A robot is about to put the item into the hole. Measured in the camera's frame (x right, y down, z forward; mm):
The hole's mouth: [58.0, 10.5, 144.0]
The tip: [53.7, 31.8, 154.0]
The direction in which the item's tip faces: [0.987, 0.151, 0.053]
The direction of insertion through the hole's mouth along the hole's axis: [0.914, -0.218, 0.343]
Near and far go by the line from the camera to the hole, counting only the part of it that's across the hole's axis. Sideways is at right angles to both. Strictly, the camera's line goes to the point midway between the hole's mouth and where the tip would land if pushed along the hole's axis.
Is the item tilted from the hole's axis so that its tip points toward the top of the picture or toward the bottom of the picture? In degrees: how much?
Down, 26°
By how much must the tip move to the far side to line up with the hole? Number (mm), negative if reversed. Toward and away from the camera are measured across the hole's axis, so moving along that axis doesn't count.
-17.3
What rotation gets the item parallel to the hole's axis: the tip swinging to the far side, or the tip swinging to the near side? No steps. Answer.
Far side
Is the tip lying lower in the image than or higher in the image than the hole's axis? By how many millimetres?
Lower, 15.8 mm
